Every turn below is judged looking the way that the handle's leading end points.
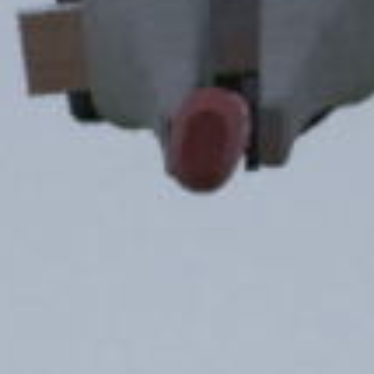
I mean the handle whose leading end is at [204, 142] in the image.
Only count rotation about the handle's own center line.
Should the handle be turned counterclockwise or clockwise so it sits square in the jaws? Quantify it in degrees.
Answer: clockwise, 16 deg
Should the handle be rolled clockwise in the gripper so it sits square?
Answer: yes
